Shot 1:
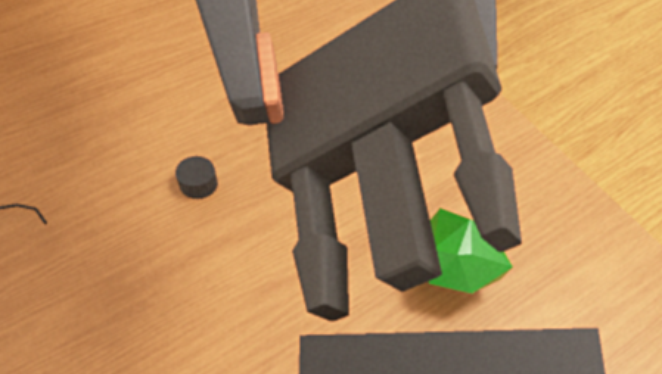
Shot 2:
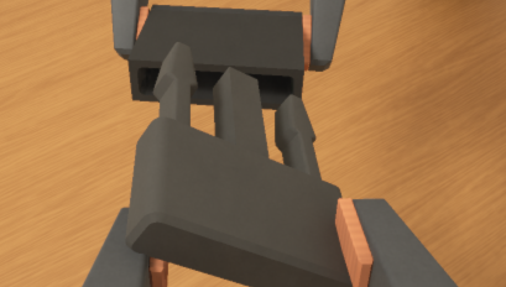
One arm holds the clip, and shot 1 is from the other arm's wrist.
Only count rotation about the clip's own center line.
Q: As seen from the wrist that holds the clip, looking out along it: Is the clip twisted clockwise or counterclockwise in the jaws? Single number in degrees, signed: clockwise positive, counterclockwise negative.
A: 31

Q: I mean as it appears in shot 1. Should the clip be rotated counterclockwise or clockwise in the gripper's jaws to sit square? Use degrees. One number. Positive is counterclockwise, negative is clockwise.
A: -31

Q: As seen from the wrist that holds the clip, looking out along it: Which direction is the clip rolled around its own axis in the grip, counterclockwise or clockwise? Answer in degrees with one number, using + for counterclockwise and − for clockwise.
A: -31
